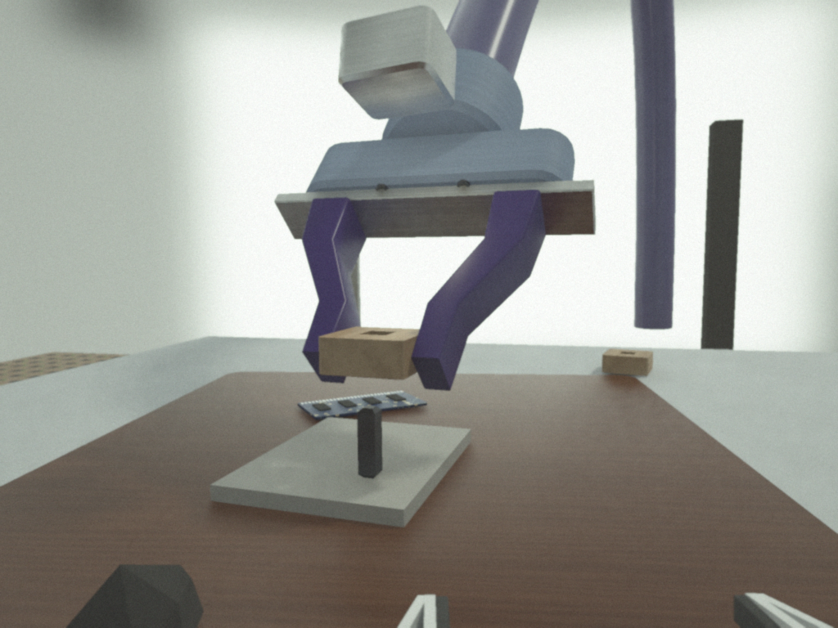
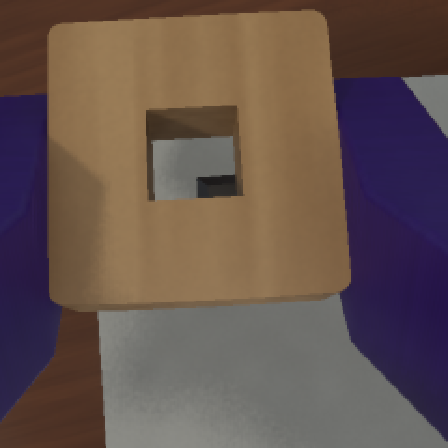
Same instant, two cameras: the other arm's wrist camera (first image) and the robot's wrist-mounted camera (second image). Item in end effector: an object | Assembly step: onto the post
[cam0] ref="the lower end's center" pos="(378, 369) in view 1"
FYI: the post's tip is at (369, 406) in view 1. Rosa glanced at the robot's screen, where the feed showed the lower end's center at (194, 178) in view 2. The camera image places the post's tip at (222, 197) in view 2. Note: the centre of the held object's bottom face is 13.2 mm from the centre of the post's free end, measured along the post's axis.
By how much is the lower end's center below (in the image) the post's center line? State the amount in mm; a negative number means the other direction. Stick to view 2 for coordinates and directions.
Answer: 0
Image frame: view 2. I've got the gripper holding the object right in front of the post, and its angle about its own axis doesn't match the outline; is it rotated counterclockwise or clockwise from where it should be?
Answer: It's rotated 2° clockwise from where it should be.
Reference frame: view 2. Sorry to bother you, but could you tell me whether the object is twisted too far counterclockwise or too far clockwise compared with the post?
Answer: Clockwise
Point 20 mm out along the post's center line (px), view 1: (368, 348)
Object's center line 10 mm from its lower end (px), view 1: (378, 339)
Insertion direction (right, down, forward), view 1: [0.01, 1.00, 0.10]
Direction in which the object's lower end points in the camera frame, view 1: [0.01, 1.00, 0.10]
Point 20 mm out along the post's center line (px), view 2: (226, 162)
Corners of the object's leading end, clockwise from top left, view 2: (66, 64), (311, 51), (332, 299), (69, 312)
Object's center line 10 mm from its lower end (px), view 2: (193, 157)
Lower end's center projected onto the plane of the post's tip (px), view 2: (195, 199)
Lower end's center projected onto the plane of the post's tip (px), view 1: (378, 407)
